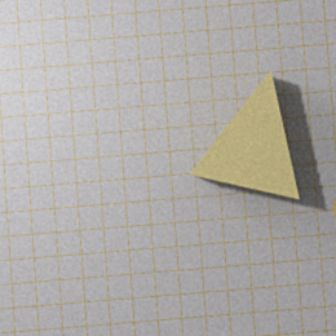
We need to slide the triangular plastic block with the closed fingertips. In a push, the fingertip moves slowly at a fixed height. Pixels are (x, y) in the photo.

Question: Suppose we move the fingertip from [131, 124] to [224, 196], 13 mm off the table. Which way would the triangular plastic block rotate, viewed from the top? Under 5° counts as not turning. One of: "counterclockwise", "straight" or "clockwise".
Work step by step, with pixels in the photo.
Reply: In the photo, it goes mostly right.
The center of mass is at [254, 149].
The push's line passes below the center of mass.
Pushing right, below the center of mass, turns it counterclockwise.
Answer: counterclockwise
